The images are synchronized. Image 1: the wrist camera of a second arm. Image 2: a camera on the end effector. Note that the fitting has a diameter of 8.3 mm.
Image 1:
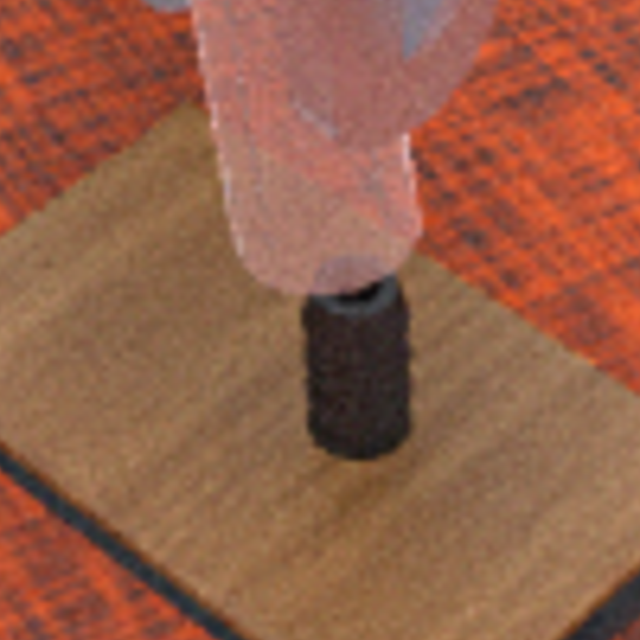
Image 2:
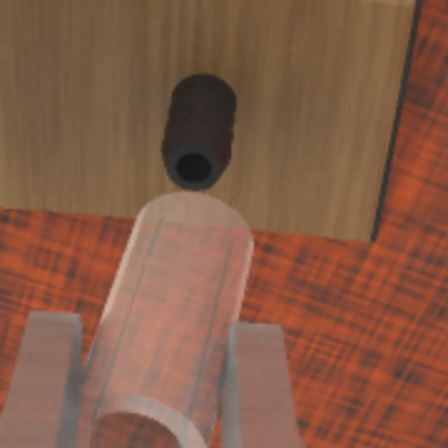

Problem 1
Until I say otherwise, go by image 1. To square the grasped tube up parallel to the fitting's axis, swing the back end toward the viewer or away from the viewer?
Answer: Toward

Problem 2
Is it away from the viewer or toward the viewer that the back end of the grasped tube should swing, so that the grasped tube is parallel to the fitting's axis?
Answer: Toward

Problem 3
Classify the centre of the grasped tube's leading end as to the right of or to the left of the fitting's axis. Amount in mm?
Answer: Left, 1.8 mm

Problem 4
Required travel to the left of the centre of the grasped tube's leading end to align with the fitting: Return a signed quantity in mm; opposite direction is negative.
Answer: -1.8

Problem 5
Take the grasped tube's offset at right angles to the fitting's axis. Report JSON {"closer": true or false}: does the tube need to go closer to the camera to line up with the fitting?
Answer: {"closer": false}

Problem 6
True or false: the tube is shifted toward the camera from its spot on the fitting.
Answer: True
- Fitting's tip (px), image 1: (354, 284)
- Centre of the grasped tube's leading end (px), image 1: (326, 233)
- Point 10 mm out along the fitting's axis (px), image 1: (350, 188)
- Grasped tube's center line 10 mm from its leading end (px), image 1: (310, 128)
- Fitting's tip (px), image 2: (193, 168)
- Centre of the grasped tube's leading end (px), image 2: (193, 239)
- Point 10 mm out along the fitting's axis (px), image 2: (185, 219)
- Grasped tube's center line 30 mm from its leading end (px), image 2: (134, 444)
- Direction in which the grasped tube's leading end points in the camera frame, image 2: [0.20, -0.73, 0.65]
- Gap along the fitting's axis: 8.7 mm
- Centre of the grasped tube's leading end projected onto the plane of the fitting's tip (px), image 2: (200, 193)
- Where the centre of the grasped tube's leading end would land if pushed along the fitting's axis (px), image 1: (330, 316)

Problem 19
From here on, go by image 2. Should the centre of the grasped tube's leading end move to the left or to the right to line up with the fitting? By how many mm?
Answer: Left, 1.1 mm

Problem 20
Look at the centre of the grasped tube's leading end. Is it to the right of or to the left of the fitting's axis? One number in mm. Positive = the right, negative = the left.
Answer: +1.1

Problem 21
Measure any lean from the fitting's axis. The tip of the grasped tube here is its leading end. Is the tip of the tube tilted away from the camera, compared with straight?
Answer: No

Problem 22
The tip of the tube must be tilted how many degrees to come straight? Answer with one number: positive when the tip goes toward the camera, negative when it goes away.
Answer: -2°
